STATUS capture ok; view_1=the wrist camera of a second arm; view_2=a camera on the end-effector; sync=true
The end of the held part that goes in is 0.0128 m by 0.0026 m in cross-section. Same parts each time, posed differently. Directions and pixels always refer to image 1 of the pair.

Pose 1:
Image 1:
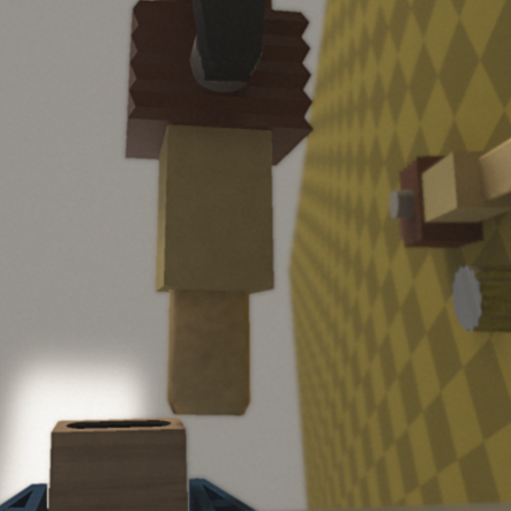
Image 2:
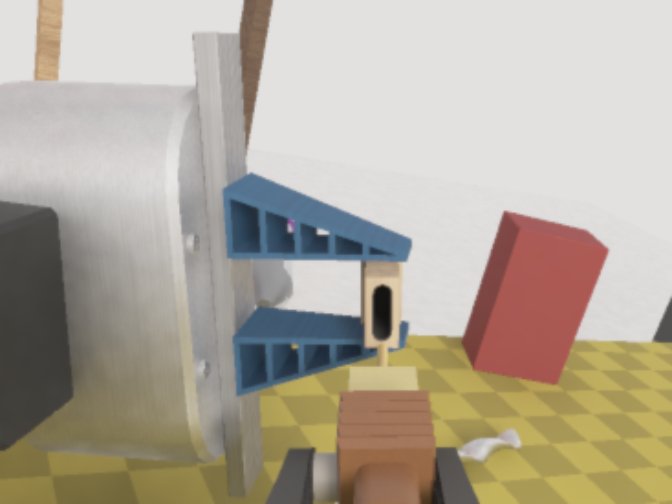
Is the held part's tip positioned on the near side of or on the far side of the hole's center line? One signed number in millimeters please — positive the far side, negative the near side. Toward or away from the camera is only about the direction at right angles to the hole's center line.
+1
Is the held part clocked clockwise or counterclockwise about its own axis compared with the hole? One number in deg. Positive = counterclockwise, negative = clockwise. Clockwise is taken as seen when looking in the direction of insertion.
+1
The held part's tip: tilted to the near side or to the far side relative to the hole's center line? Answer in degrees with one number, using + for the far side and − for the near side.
0
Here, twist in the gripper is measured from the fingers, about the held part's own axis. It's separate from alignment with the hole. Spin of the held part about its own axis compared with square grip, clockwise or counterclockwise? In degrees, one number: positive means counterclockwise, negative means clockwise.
0
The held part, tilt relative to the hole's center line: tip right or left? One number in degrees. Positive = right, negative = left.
-2
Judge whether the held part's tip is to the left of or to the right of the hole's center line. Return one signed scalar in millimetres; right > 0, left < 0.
+13
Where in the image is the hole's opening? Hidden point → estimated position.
(119, 424)
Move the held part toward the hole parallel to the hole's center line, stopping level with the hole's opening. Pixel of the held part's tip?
(208, 421)

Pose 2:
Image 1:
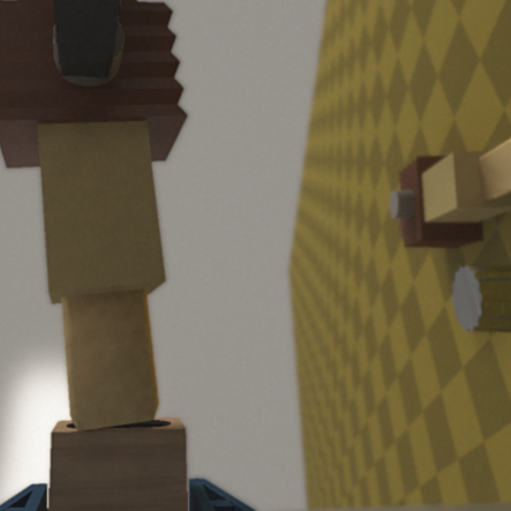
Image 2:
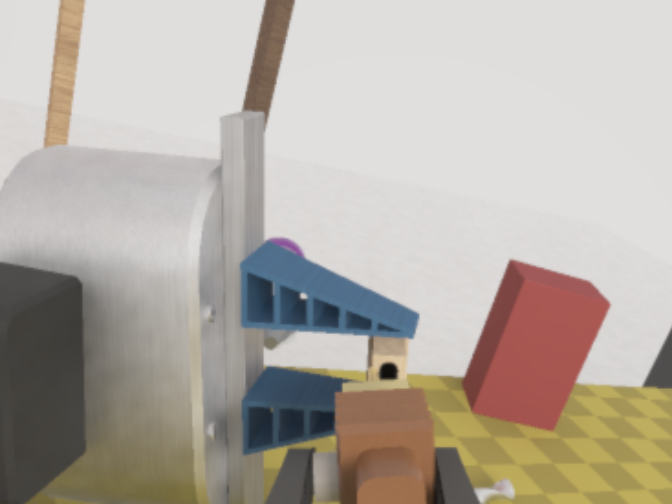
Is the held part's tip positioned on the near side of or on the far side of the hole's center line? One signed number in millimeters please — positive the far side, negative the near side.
-4
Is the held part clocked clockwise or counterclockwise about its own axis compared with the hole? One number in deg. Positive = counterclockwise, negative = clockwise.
+6
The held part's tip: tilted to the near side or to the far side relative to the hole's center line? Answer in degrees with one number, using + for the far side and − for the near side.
-3
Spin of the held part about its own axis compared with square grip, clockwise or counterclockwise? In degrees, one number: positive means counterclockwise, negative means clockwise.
+3
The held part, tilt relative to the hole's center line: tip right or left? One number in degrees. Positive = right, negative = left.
+6
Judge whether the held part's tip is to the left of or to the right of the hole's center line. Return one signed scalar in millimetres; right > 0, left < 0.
0
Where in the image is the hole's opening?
(119, 424)
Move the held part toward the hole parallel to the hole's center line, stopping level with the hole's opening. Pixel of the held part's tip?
(116, 429)

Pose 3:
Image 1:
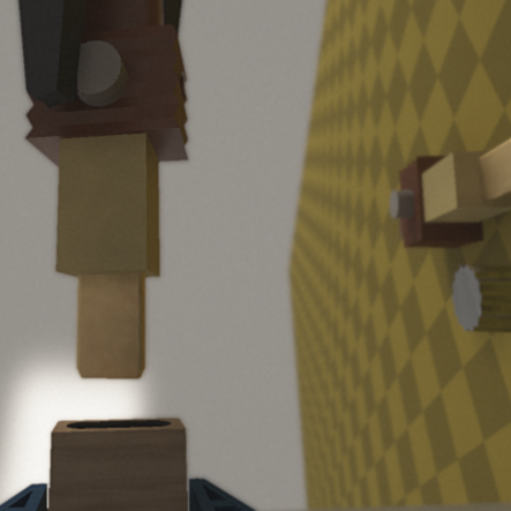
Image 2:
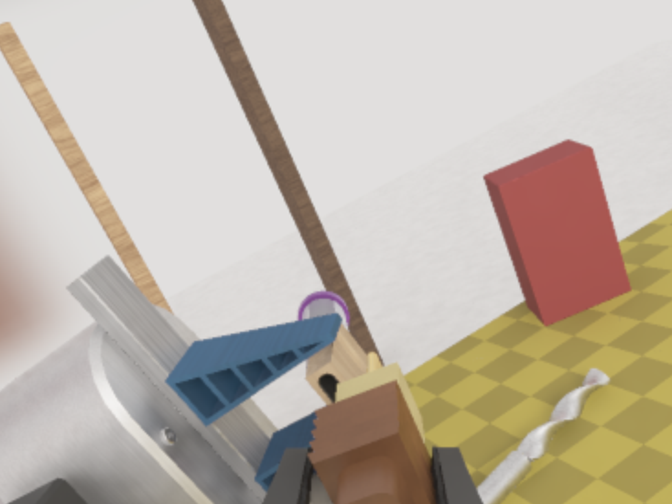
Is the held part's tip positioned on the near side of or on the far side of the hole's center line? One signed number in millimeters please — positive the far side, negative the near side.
+15
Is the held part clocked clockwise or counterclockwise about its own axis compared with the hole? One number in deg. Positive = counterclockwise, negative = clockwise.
-13
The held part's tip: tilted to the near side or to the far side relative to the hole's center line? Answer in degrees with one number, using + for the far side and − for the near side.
0
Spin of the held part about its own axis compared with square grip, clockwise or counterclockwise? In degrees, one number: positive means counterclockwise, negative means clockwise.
+22
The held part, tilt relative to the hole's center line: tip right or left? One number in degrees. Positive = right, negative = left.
0
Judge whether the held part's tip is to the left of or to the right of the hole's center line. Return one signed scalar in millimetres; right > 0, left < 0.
-1
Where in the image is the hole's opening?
(119, 424)
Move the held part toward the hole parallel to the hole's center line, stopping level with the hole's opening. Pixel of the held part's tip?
(110, 408)

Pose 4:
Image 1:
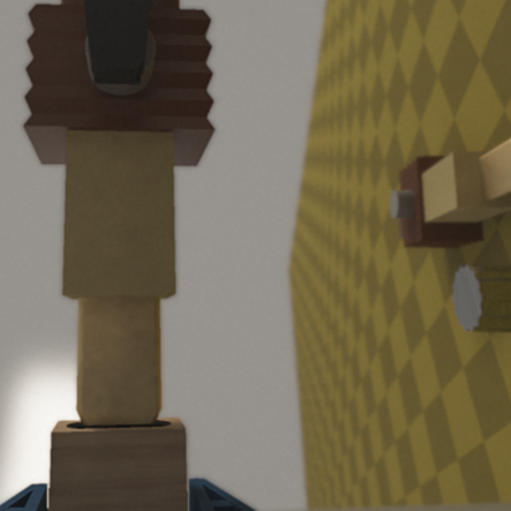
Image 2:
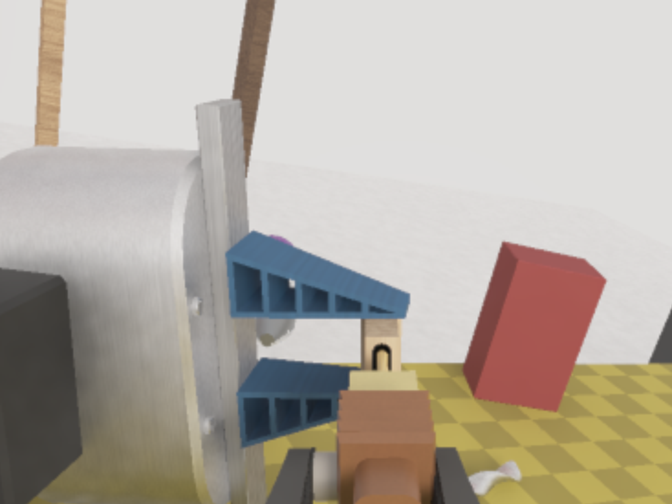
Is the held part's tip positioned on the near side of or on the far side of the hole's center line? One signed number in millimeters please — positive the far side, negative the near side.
0
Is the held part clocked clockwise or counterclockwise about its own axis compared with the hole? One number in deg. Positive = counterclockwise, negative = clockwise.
0
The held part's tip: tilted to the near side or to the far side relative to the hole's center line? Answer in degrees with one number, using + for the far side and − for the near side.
0
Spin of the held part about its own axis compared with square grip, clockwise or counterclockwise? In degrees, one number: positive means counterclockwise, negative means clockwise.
0
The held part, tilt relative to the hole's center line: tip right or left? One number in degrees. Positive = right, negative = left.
0
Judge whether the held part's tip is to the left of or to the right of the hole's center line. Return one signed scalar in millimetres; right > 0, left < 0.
0
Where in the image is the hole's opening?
(119, 424)
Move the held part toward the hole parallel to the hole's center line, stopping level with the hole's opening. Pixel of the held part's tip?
(119, 424)

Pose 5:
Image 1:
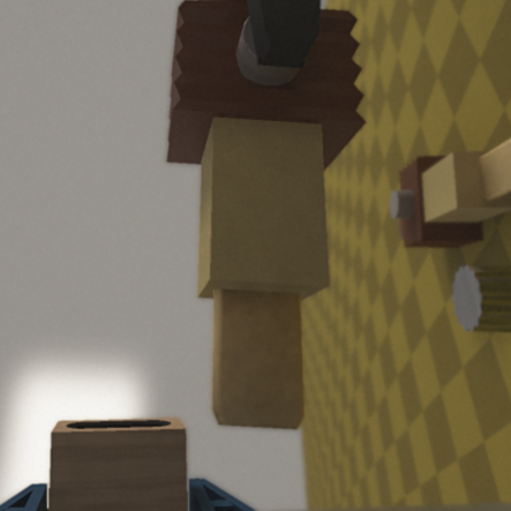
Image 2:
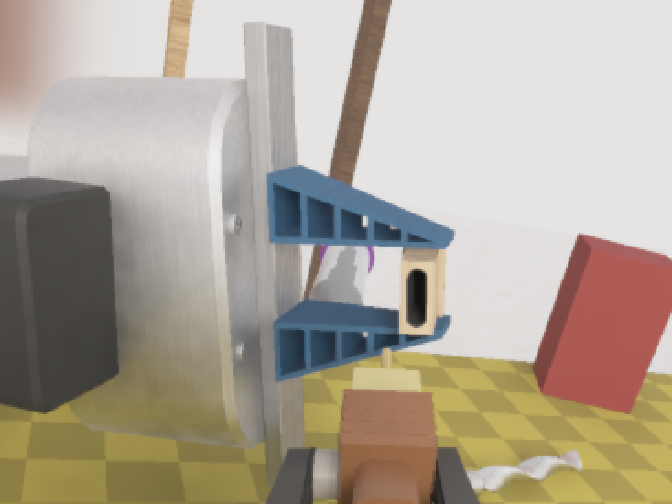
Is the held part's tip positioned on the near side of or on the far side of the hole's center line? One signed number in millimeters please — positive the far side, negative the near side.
-5
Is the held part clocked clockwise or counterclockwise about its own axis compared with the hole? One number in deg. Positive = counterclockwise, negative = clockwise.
-2
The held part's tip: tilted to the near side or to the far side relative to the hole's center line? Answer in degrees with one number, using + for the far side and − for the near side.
-7
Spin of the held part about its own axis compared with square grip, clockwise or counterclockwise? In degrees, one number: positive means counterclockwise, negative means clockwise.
-2
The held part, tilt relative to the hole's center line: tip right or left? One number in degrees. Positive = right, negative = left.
-3
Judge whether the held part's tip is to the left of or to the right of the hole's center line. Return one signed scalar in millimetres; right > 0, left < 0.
+20
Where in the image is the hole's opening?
(119, 424)
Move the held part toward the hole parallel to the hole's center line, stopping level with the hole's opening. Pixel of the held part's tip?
(258, 432)

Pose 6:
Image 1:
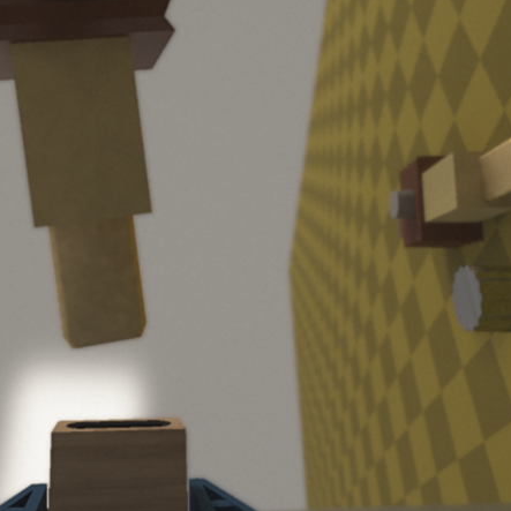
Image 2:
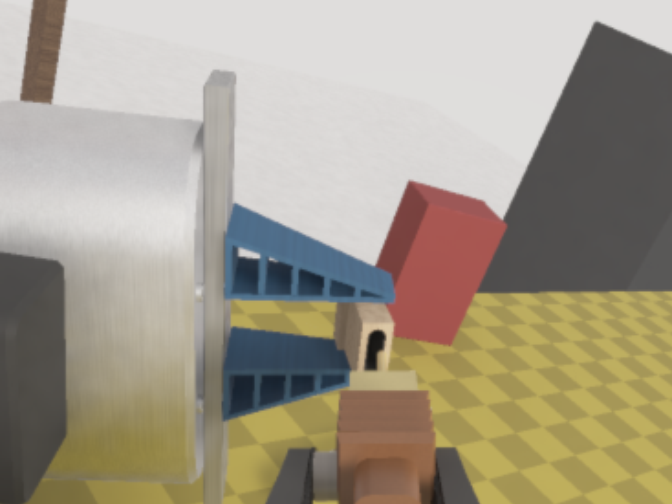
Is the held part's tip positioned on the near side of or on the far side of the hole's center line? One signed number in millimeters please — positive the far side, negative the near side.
-1
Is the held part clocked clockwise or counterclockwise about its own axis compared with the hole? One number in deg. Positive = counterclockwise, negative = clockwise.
+6
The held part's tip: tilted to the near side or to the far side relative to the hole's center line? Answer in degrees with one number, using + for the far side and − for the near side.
+12
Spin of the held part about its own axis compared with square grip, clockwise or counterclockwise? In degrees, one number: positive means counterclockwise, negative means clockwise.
0
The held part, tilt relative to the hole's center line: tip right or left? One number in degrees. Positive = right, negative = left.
+8
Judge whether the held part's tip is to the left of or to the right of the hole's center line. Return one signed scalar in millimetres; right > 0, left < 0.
-2
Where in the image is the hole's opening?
(119, 424)
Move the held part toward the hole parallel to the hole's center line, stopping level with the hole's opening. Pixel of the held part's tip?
(106, 425)
